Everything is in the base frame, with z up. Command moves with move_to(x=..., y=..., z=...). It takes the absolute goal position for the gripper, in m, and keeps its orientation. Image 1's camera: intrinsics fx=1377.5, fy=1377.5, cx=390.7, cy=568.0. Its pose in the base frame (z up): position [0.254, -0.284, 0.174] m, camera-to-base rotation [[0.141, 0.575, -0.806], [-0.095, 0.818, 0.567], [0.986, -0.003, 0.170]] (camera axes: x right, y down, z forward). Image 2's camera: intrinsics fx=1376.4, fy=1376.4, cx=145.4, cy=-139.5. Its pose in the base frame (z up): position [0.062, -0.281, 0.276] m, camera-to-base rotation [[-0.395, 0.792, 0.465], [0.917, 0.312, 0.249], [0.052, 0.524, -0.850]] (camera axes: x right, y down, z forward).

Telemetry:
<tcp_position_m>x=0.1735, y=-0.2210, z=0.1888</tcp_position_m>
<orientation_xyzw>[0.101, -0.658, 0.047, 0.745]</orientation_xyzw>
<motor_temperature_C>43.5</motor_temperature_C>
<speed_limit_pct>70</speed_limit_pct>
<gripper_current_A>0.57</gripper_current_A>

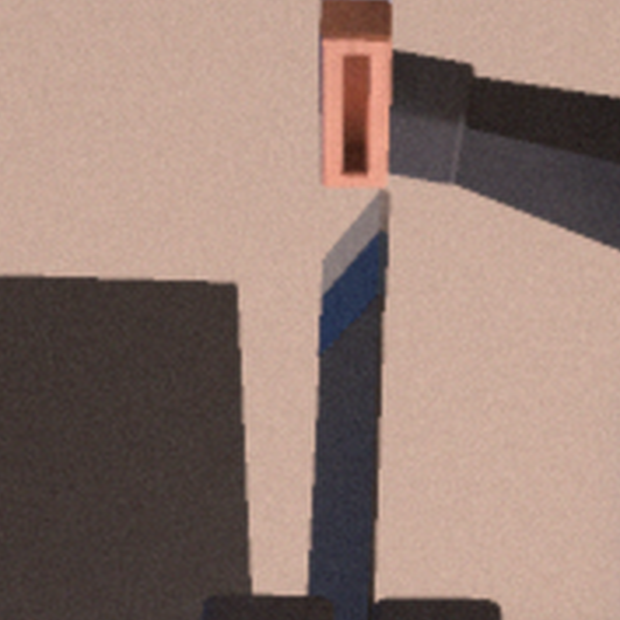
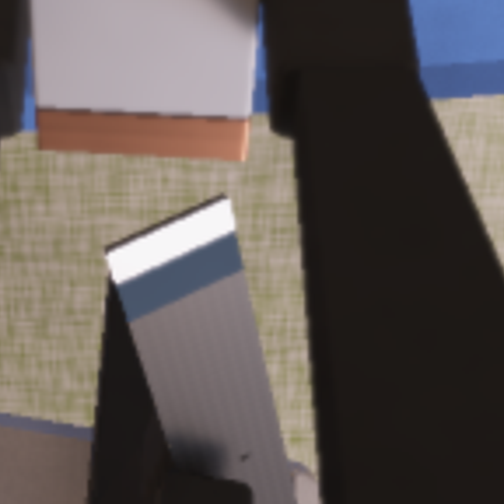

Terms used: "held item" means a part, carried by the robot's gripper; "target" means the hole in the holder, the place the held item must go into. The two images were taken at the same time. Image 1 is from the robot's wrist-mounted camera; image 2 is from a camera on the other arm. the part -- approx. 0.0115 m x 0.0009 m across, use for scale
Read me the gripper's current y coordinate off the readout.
-0.2210
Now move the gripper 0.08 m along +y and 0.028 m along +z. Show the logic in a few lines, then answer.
Now at x=0.1735, y=-0.2210, z=0.1888
Move by x=0.0000, y=0.0800, z=0.0280
x: 0.1735 + 0.0000 = 0.1735
y: -0.2210 + 0.0800 = -0.1410
z: 0.1888 + 0.0280 = 0.2168
=> move_to(x=0.1735, y=-0.1410, z=0.2168)
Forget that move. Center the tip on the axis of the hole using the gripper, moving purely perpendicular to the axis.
move_to(x=0.1742, y=-0.2229, z=0.1882)
